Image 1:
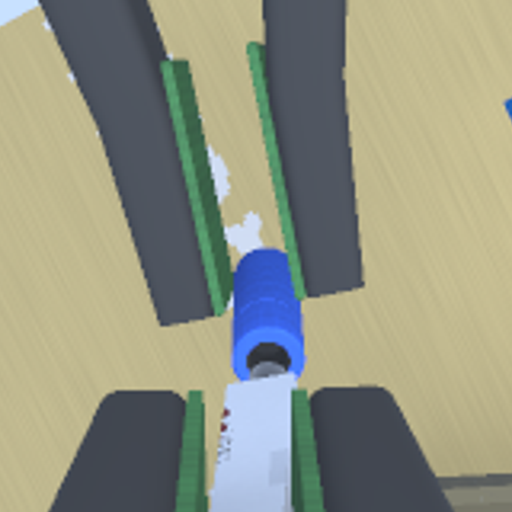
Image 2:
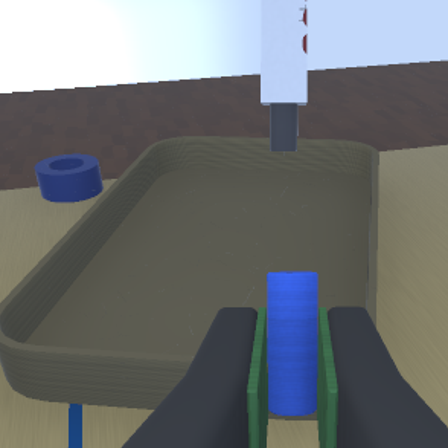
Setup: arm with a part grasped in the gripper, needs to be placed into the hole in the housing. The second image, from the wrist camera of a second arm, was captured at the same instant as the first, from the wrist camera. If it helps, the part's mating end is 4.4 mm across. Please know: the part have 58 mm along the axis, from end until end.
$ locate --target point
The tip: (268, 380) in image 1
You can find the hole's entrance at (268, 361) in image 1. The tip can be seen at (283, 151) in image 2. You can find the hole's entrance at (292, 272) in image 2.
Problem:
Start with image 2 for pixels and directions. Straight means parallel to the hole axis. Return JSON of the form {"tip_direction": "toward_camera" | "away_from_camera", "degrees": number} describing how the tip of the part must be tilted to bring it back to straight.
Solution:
{"tip_direction": "toward_camera", "degrees": 9.0}

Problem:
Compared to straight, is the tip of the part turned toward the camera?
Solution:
No

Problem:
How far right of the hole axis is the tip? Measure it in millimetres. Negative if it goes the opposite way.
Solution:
-1

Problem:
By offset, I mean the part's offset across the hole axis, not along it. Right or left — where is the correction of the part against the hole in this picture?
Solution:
Right

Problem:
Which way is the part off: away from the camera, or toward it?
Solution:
toward

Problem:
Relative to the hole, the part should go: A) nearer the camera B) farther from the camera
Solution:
B

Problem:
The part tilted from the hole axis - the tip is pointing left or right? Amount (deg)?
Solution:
0.8° left
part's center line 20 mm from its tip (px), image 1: (261, 455)
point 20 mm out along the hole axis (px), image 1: (270, 448)
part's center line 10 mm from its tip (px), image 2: (284, 81)
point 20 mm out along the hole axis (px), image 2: (292, 152)
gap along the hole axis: 19 mm
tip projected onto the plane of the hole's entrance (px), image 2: (284, 273)
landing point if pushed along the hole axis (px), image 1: (266, 303)
